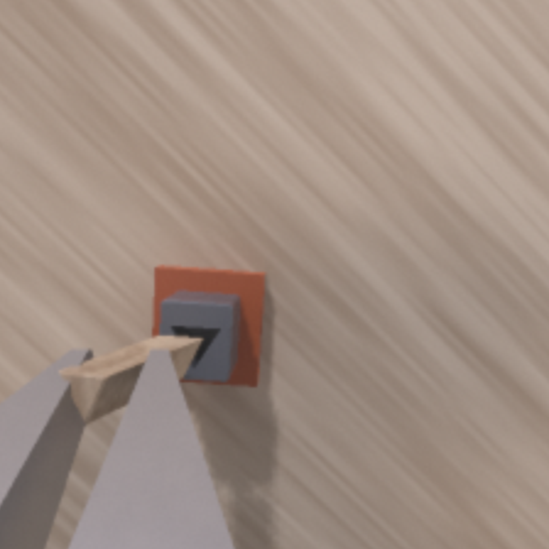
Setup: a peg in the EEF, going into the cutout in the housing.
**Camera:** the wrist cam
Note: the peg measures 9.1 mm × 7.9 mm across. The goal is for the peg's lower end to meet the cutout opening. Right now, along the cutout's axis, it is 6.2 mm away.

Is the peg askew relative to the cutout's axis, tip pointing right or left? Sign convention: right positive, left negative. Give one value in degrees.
21
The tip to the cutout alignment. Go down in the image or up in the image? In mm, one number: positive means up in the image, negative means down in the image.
0.3
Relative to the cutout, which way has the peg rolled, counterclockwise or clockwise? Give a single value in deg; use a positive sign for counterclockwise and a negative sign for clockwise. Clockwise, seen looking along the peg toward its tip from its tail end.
4
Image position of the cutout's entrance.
[194, 341]
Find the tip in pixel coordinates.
[182, 350]
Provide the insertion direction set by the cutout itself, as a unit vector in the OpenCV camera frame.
[-0.01, -0.13, 0.99]
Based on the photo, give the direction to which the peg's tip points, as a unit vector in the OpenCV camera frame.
[0.34, -0.13, 0.93]
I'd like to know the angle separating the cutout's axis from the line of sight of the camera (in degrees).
16°
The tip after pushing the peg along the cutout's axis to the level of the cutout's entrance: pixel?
[189, 343]
